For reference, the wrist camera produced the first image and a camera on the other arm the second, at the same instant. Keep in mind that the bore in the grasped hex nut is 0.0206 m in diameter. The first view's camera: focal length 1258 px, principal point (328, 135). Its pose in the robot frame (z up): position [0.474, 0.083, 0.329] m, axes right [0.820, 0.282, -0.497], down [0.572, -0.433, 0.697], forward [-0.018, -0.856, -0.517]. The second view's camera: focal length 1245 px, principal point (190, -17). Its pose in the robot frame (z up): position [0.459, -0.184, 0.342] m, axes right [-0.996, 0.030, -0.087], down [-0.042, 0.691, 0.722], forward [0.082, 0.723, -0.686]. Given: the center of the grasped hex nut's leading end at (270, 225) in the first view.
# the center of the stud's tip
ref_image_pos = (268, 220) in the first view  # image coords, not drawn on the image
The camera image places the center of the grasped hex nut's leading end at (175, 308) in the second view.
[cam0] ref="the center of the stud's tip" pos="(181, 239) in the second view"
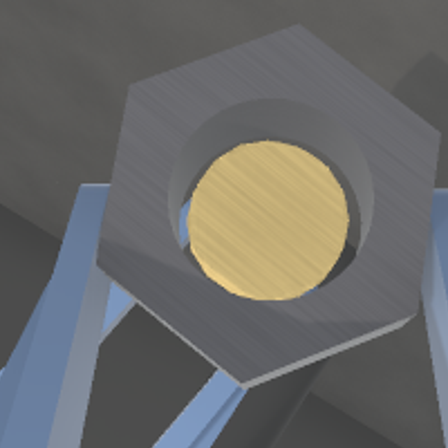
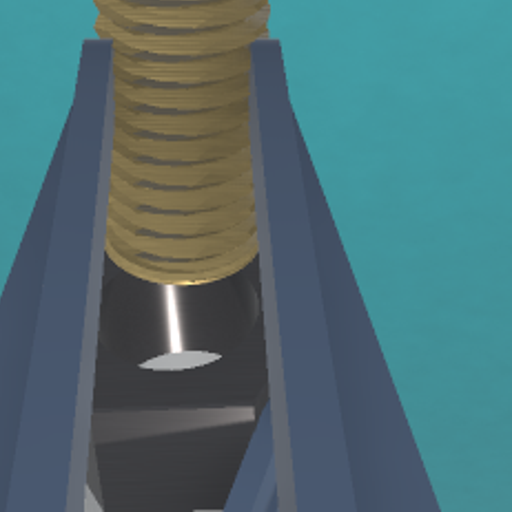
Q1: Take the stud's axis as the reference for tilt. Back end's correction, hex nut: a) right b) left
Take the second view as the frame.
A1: b
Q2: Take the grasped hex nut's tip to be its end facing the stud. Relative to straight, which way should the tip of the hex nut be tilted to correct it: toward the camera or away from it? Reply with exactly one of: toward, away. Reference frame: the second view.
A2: away
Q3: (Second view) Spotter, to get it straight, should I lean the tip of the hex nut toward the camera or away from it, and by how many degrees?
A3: Away from the camera, 4°
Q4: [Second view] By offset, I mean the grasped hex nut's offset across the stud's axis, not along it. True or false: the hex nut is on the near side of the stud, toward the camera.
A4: True
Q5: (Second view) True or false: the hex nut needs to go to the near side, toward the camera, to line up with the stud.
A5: False
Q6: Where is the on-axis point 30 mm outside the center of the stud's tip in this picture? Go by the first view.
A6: (274, 201)
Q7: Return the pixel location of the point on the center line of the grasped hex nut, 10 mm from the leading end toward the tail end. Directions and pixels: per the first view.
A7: (271, 209)
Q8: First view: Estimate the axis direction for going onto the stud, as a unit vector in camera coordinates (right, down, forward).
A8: [-0.07, 0.13, 0.99]
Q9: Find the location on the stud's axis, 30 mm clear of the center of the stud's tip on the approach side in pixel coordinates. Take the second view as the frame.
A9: (180, 430)
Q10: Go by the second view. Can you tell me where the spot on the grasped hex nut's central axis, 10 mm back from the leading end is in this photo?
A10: (181, 368)
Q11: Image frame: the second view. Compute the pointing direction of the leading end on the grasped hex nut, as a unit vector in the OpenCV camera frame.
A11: [-0.07, -0.88, -0.46]
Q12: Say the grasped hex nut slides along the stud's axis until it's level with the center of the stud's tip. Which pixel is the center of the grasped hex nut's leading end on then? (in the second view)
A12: (175, 243)
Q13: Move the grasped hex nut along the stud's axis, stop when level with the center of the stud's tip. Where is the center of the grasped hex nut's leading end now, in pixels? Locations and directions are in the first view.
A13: (268, 229)
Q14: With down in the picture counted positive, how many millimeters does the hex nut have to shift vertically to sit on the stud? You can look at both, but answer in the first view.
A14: -1.2 mm
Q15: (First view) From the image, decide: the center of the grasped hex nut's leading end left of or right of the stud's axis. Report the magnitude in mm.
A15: 0.0 mm
